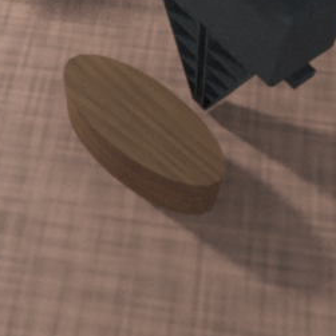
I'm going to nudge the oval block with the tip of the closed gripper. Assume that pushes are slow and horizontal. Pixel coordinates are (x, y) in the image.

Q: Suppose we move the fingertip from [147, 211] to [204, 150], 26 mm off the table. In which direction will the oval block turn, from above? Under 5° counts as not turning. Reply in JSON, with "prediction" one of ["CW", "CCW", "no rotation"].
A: {"prediction": "CCW"}
